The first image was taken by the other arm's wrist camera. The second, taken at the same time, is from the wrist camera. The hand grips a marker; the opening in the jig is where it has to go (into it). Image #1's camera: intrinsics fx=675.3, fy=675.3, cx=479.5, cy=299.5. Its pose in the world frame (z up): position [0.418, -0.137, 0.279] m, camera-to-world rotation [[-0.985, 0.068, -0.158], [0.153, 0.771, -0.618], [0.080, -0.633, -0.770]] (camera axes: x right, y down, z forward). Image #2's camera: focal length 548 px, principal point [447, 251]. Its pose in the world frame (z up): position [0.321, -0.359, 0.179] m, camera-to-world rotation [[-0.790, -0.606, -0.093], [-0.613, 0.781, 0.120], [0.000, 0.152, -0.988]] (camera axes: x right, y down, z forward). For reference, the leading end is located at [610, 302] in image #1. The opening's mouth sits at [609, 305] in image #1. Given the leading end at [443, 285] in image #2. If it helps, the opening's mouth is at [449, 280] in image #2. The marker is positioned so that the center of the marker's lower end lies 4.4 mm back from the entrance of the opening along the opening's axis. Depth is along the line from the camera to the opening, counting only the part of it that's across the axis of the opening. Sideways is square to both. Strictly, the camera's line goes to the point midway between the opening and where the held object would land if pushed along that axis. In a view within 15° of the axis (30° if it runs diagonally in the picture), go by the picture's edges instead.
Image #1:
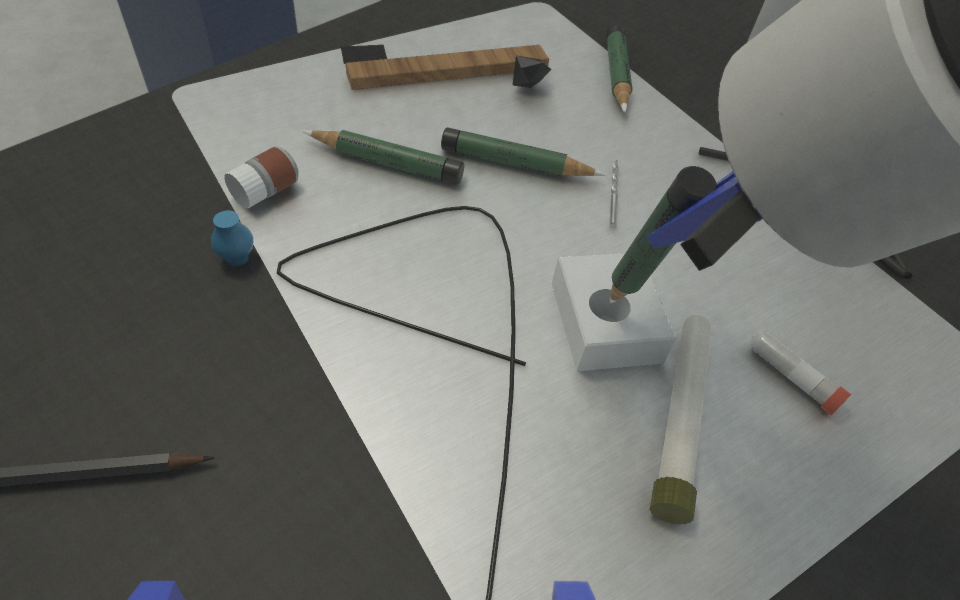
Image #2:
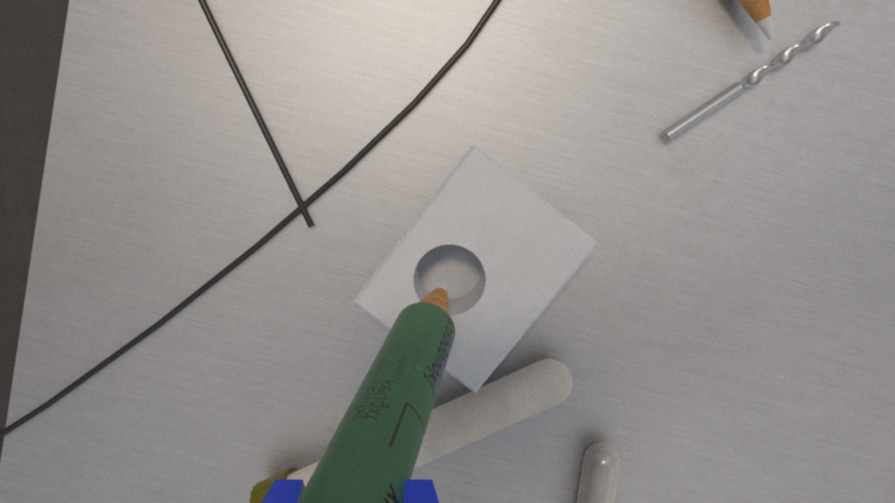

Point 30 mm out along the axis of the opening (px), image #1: [624, 264]
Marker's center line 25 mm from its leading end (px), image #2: [426, 327]
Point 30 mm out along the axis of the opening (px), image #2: [450, 306]
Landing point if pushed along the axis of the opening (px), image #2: [444, 282]
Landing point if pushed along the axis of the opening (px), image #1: [608, 307]

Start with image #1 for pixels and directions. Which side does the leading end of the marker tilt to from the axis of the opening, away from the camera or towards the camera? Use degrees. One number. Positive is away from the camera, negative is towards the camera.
14

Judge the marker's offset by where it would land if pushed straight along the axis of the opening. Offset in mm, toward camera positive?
2 mm

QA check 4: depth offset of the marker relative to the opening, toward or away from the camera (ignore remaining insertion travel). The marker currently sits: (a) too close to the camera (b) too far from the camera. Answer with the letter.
a

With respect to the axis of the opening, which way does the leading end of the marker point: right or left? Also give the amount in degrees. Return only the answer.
8° left

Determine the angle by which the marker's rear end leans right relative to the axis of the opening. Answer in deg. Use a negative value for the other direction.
8

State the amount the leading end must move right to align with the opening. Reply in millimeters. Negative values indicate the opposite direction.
0
